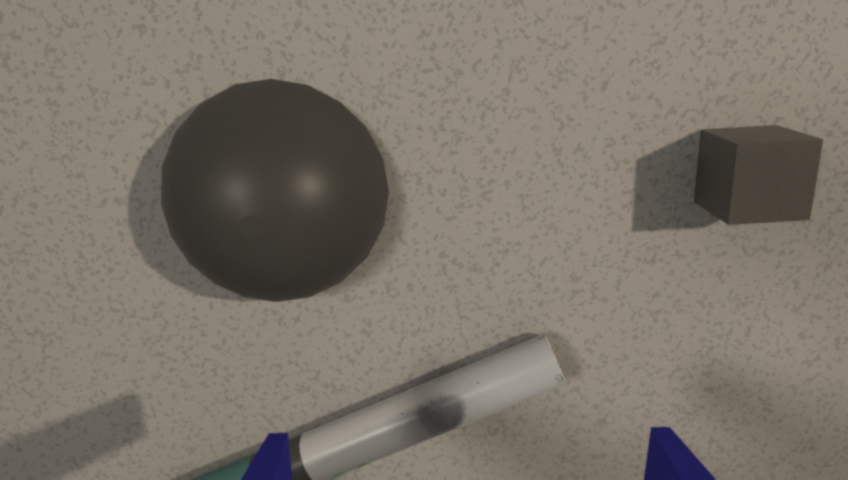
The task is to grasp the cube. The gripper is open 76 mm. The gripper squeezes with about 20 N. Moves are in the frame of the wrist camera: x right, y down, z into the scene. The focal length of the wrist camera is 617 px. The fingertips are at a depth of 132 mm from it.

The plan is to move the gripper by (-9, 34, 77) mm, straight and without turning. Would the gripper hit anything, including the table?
Yes

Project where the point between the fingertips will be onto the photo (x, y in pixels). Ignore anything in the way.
(426, 478)

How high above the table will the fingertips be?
-1 mm

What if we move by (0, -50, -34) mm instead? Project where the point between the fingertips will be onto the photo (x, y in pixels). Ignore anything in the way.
(485, 218)

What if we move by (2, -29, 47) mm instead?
(464, 300)
